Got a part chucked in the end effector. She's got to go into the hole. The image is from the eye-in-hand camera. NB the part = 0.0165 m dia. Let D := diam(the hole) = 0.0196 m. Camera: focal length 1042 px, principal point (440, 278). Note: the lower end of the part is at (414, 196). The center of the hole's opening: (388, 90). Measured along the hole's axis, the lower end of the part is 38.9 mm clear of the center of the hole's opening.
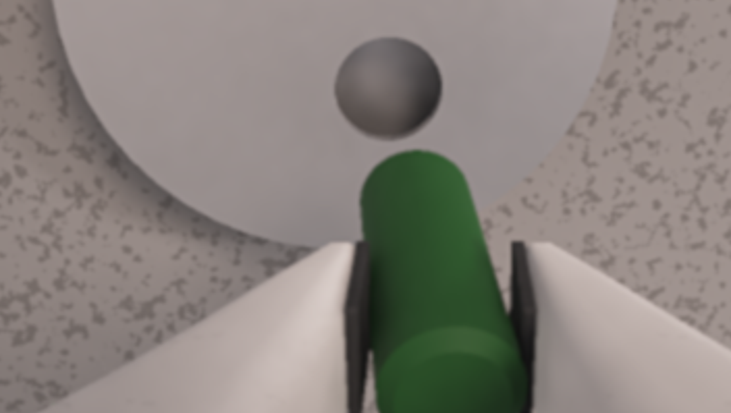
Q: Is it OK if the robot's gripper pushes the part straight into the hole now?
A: Not yet. Shift the part 3.0 mm towards the camera. Then guide it straight in.

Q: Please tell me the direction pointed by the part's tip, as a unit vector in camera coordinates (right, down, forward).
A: [-0.10, -0.48, 0.87]

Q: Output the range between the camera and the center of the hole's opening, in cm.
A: 19.1 cm

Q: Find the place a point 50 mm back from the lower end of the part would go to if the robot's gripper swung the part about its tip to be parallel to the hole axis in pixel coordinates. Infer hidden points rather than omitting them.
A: (460, 392)

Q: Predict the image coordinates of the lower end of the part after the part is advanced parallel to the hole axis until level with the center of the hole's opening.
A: (393, 105)

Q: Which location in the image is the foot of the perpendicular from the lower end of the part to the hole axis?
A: (409, 178)
